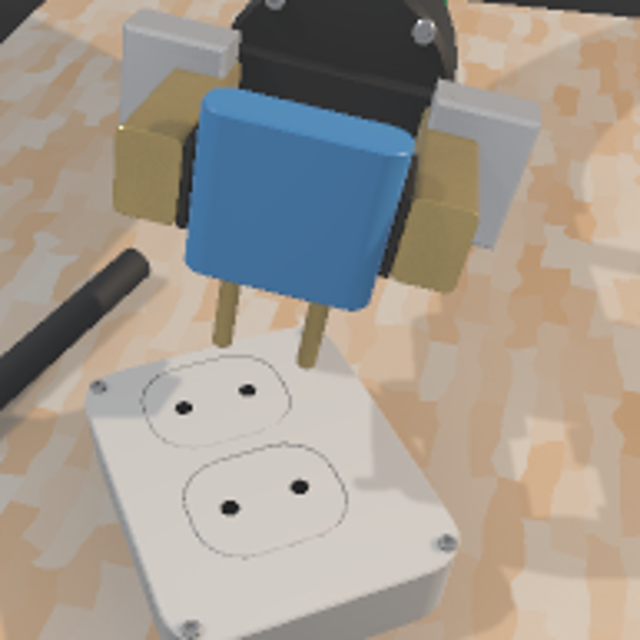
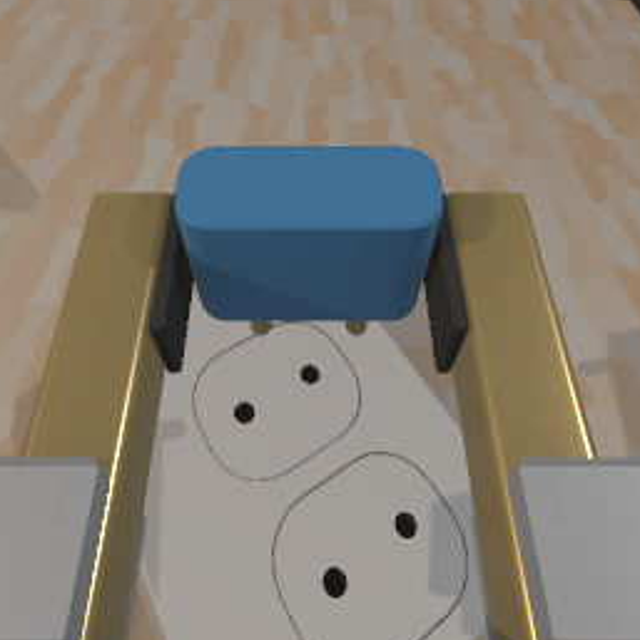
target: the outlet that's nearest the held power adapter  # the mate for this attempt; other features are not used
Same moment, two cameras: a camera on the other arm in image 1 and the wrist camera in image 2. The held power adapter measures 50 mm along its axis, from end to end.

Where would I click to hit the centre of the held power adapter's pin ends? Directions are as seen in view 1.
(263, 354)
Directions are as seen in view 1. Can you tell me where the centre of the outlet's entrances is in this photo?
(265, 497)
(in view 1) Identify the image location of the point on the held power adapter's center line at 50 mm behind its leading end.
(309, 120)
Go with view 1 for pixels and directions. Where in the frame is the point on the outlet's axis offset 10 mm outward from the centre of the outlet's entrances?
(265, 471)
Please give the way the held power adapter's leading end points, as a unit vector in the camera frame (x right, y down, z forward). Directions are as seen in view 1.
[-0.16, 0.70, 0.69]
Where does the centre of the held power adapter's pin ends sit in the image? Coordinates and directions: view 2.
(308, 325)
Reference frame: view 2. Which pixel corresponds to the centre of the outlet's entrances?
(278, 392)
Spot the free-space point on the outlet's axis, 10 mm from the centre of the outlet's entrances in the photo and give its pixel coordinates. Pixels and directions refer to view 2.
(282, 372)
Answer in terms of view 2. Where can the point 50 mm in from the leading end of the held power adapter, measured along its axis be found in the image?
(308, 184)
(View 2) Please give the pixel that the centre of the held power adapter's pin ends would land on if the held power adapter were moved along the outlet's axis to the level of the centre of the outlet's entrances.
(285, 422)
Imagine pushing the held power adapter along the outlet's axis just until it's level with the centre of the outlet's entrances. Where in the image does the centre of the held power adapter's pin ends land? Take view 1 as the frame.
(262, 476)
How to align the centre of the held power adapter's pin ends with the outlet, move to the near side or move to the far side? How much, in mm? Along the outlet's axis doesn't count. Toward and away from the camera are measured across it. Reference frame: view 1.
near side, 7 mm
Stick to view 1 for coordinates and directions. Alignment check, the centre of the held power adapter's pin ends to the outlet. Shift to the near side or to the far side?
near side
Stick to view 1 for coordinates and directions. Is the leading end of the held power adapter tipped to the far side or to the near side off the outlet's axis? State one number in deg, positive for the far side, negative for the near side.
-7
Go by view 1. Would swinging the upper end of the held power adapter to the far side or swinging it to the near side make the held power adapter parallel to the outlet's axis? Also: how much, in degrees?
near side, 7°
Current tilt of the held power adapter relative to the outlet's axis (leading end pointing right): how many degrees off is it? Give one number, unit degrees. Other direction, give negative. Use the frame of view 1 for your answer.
-9
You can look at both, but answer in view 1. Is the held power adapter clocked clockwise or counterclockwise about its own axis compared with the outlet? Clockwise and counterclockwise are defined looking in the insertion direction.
clockwise
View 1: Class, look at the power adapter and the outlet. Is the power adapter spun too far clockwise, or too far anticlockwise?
clockwise
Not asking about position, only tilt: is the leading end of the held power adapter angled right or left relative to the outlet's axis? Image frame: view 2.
right
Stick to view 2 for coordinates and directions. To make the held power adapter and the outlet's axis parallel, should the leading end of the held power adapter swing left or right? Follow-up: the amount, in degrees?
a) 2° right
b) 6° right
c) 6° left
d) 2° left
c
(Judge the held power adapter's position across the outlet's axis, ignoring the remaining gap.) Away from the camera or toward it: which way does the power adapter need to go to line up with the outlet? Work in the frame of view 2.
away
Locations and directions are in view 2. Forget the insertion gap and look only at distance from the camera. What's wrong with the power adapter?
Too close to the camera.
